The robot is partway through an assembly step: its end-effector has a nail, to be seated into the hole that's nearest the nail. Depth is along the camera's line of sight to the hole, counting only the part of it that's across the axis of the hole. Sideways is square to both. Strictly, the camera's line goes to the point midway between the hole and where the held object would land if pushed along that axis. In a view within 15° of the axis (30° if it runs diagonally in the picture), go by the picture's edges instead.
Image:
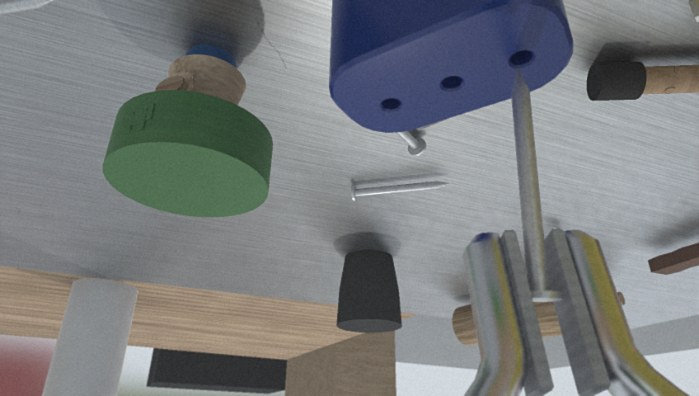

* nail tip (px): [518, 69]
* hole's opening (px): [521, 59]
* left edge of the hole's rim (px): [510, 62]
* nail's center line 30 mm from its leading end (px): [534, 243]
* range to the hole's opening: 8.9 cm
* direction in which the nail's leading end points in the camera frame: [0.02, -0.96, 0.30]
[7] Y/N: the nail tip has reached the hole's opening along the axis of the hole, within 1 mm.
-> yes
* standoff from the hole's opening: 0.2 mm
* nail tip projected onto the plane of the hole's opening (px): [518, 68]
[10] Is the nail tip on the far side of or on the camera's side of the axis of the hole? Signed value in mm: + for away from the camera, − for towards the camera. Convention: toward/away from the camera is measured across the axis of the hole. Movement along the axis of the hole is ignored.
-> 2.0
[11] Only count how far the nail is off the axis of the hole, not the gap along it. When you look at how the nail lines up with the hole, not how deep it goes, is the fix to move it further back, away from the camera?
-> No
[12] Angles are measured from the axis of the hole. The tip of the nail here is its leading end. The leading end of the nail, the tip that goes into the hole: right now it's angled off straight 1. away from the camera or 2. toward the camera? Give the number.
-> 2
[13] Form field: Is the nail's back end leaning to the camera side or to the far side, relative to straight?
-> The back end leans 9° to the far side.
